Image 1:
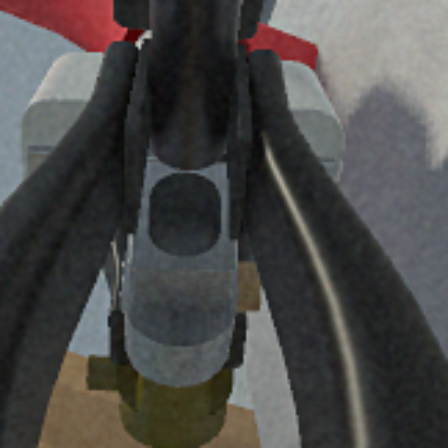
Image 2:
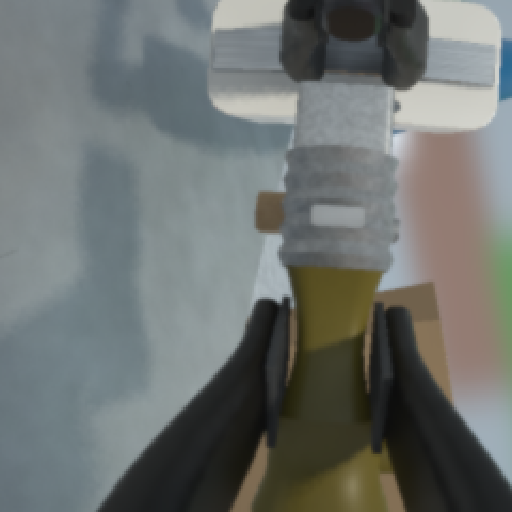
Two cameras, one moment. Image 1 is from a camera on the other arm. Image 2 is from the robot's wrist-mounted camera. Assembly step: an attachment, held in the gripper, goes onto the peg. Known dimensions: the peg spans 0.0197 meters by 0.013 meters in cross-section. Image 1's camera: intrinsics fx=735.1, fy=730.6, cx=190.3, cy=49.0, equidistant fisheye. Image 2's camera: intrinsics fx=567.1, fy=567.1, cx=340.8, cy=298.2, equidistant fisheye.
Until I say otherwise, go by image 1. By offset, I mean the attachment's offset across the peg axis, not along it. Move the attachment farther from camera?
Yes
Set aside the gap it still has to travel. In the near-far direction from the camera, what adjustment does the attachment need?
Move it farther from the camera.
